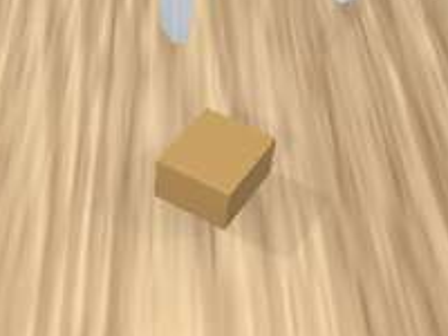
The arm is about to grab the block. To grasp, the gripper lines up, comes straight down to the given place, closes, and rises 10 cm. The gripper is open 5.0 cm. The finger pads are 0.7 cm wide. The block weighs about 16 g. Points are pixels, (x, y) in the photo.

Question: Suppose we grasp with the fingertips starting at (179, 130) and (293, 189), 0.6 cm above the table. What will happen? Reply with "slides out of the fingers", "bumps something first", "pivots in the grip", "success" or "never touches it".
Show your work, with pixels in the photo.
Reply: Way in: clear.
The fingers overlap it by 1.2 cm from their tips.
Width at the pads: 2.8 cm
Once gripped, the pads press on it head-on.
Weight: about 16 g
Center of mass: (215, 166), 1.1 cm horizontally from the middle of where it's gripped
The pads can hold that.
Answer: success
